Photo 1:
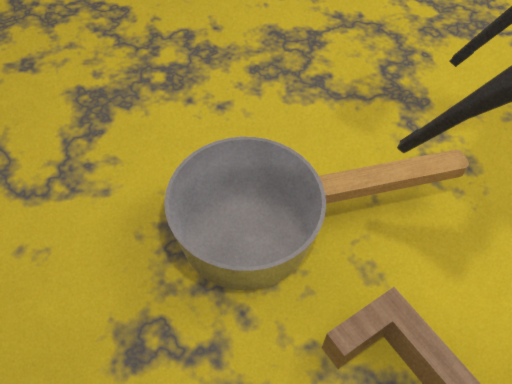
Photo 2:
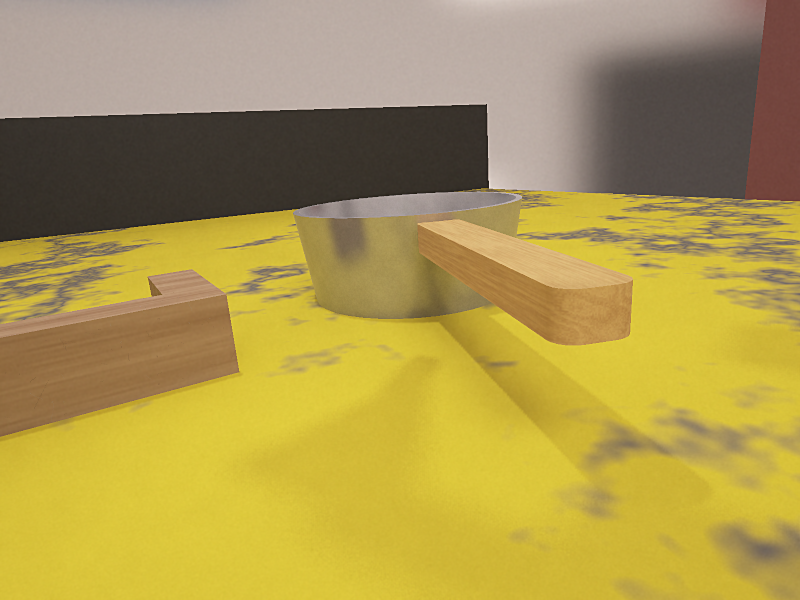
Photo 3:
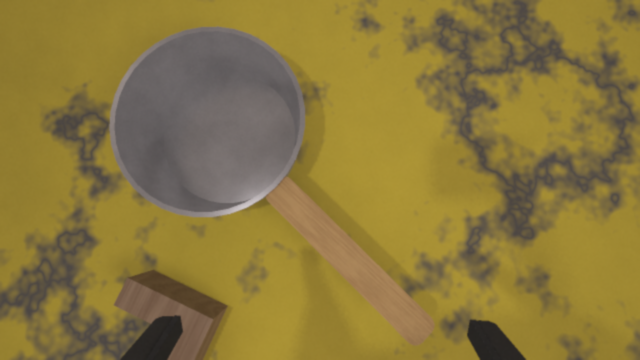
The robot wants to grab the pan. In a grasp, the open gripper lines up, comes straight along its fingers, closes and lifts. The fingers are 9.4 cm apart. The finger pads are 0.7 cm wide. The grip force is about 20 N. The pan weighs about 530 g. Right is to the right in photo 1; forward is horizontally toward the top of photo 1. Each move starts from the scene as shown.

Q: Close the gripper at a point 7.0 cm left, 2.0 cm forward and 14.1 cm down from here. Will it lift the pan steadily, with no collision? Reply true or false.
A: false

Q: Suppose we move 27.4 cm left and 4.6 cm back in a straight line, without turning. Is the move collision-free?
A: Yes
